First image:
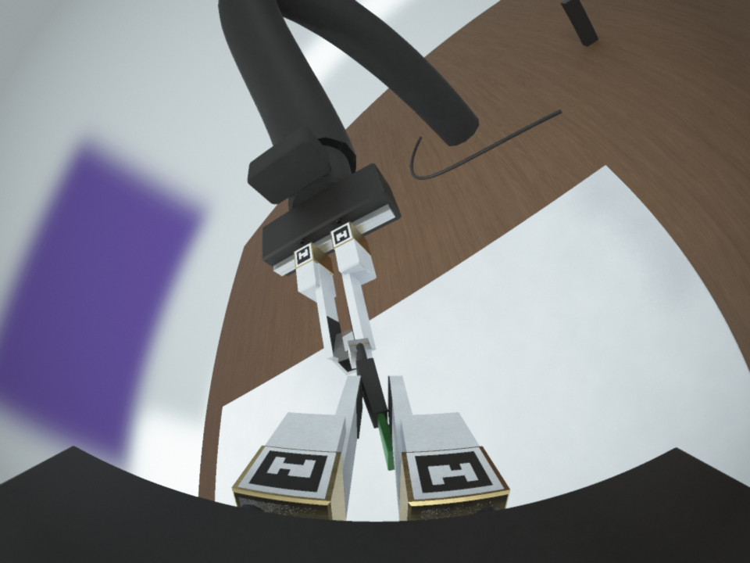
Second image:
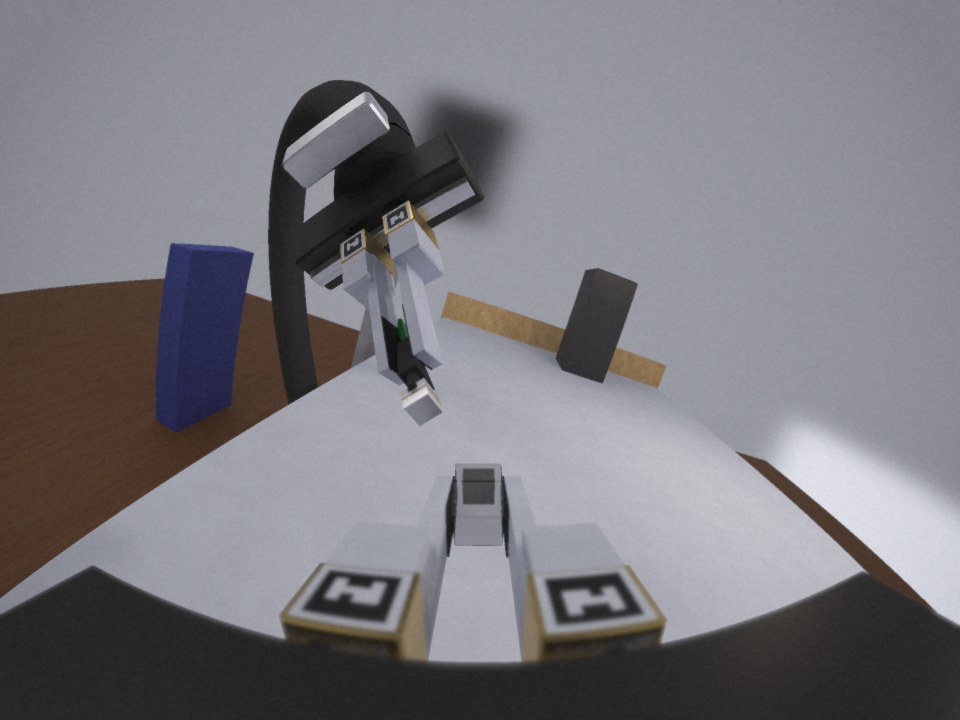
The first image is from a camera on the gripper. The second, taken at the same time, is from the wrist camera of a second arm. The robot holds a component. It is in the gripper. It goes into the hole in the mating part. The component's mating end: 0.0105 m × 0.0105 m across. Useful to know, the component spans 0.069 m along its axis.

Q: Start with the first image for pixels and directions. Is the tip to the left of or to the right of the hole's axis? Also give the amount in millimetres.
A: right, 3.6 mm

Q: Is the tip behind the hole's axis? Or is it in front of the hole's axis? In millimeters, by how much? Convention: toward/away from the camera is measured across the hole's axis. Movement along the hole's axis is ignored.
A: in front, 28.8 mm

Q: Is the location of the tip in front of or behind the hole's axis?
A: in front

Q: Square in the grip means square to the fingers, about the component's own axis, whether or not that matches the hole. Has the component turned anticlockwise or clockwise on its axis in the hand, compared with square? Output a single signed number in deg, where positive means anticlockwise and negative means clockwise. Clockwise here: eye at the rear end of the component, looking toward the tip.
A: 1.0

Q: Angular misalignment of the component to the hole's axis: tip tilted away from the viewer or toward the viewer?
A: away

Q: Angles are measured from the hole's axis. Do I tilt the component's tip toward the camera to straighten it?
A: Yes.

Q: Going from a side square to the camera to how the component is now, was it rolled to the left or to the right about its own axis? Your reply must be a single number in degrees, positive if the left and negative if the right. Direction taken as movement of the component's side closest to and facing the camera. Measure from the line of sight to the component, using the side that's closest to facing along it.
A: -10.0

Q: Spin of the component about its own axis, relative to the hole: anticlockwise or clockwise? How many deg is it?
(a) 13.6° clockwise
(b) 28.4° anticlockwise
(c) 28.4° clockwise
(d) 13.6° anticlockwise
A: c

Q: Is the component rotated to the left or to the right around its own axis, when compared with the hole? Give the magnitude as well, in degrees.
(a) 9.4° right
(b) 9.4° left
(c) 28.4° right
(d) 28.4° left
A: c

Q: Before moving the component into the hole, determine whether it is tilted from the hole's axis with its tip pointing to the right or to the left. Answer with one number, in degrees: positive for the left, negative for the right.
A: 12.2

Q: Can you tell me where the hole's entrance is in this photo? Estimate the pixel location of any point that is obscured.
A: (350, 364)

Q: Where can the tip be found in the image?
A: (358, 347)

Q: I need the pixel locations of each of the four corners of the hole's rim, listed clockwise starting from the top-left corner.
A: (337, 362), (353, 356), (362, 367), (347, 372)

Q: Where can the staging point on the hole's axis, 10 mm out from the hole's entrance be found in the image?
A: (349, 377)

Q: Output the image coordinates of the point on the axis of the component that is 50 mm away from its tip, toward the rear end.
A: (381, 420)

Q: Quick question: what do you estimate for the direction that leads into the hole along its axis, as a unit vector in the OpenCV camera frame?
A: [0.00, -0.55, 0.84]

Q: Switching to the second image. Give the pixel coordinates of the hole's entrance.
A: (478, 479)

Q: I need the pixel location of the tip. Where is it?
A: (423, 410)

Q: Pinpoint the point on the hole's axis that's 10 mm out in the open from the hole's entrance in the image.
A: (479, 460)

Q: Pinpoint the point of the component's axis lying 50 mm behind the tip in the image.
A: (408, 347)

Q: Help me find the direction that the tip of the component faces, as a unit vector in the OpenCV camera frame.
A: [0.27, 0.46, -0.84]

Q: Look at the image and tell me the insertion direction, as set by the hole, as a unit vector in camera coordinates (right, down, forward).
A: [0.00, 0.46, -0.89]

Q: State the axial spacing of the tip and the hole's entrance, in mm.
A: 12.1 mm

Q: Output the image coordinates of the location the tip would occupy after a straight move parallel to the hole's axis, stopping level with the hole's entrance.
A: (419, 431)

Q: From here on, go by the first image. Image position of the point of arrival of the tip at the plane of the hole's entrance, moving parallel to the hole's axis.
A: (359, 331)

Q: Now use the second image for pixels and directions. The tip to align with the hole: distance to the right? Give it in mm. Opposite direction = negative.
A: 21.8

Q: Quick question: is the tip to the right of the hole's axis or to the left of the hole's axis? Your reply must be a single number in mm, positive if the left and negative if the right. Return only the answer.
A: 21.8
